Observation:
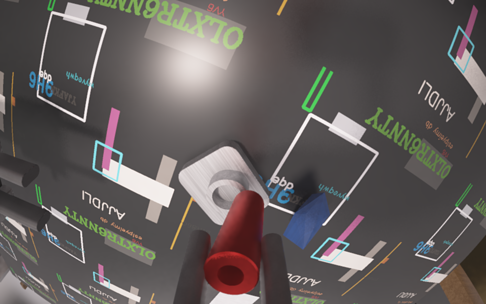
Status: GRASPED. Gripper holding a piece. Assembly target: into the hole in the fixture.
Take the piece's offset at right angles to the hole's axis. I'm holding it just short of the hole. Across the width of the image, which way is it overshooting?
To the right.
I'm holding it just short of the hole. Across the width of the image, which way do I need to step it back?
To the left.
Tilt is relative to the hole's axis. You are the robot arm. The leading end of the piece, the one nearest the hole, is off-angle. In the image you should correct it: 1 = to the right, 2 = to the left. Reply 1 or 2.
2
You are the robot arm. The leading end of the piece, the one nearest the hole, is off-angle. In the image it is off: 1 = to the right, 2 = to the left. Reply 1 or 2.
1
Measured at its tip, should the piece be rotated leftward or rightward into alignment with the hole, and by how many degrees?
Leftward, 5°
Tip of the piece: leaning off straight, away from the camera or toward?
Away
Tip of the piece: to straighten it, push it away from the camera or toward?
Toward
